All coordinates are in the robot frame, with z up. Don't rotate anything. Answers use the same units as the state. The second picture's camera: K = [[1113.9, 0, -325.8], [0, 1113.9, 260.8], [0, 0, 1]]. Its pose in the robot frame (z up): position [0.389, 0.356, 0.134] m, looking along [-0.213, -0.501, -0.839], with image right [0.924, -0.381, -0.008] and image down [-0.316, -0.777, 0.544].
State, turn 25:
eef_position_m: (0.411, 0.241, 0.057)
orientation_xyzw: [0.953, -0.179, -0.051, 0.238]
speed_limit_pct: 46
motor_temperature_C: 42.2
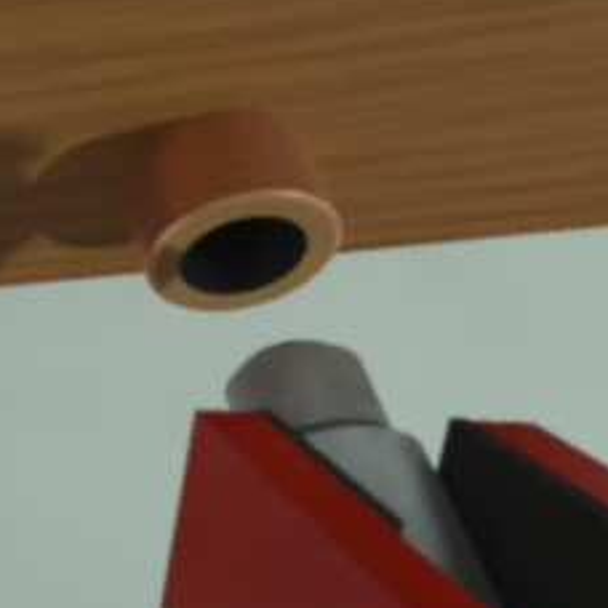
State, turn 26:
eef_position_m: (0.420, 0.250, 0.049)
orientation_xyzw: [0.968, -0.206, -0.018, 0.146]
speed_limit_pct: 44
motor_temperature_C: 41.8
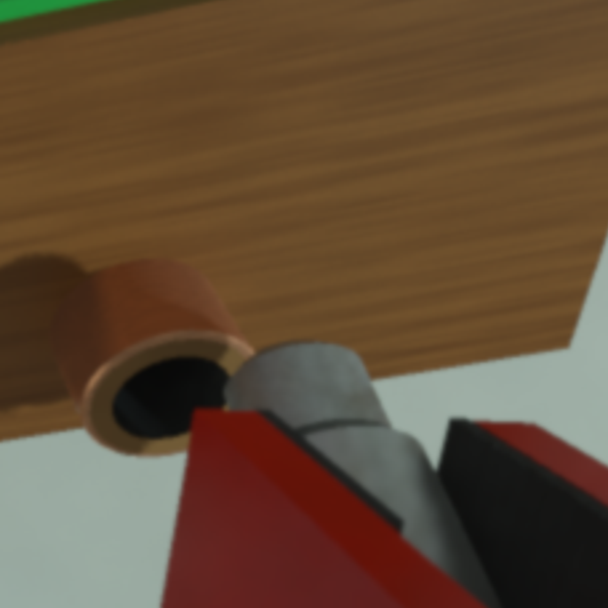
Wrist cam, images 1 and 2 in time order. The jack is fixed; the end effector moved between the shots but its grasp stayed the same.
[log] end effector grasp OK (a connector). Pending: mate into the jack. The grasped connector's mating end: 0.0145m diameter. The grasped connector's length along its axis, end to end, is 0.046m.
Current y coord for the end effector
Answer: 0.250
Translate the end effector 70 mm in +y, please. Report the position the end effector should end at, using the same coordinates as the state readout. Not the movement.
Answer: (0.420, 0.320, 0.049)
